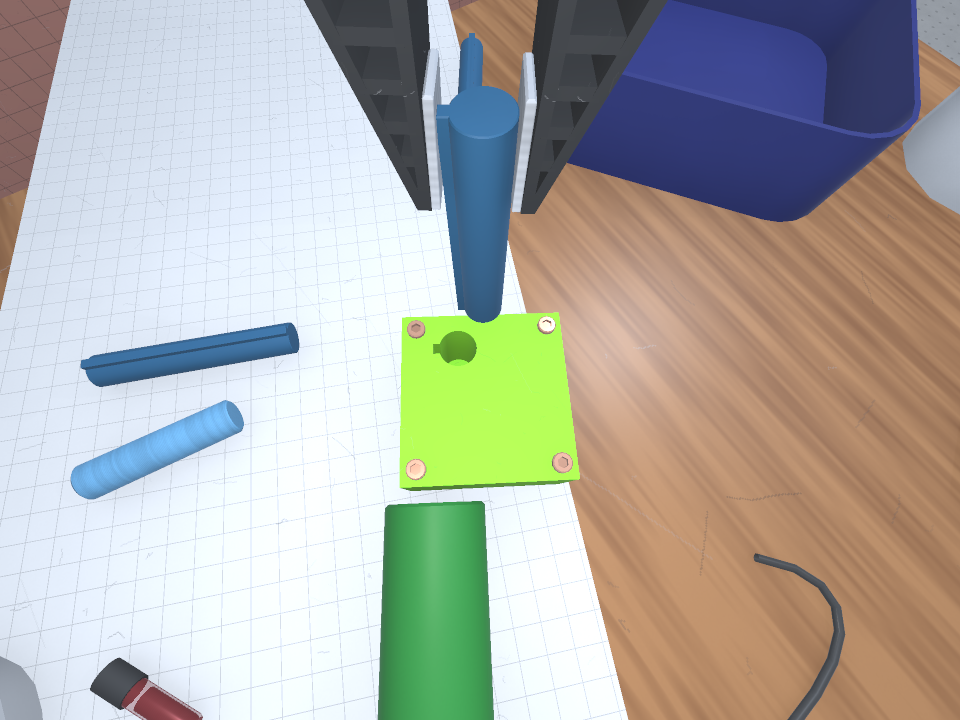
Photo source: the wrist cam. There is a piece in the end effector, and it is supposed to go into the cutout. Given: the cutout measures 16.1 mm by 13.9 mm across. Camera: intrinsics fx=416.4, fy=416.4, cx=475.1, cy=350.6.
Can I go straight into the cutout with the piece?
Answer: Not yet. Swing the piece's top 3° right, pivoting on its tip. Turn it 4° counterclockwise, as seen from its top. Move the piece 9 mm left and 14 mm towards the camera. Then slide it straight in.

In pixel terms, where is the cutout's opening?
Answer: [457, 348]

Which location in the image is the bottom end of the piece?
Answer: [482, 306]

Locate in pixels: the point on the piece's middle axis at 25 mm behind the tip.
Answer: [483, 269]

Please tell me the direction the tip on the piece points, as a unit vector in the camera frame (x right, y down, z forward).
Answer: [0.02, 0.36, 0.93]

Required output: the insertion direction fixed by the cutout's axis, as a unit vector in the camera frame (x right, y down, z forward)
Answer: [-0.03, 0.35, 0.94]

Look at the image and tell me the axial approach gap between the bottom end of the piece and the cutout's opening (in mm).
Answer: 6

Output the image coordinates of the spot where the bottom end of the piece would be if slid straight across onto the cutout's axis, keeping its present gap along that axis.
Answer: [457, 341]

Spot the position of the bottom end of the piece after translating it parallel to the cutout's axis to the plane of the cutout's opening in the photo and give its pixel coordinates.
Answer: [482, 313]

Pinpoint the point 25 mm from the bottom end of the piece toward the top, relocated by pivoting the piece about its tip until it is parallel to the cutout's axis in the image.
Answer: [486, 270]

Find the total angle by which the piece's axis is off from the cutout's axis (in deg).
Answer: 3
